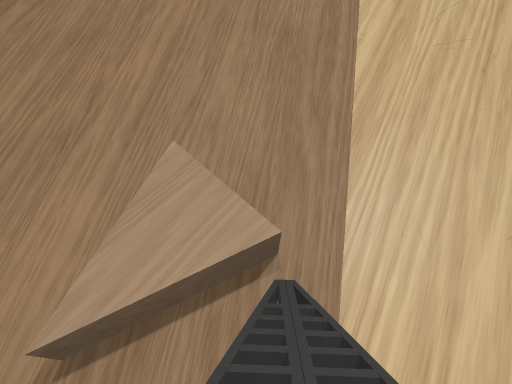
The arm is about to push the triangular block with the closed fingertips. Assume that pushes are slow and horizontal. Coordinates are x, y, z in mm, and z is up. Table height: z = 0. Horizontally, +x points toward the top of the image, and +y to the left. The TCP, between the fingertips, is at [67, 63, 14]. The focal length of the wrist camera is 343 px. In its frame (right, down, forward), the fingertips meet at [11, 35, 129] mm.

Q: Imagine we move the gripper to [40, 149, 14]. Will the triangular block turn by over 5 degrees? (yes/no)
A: no
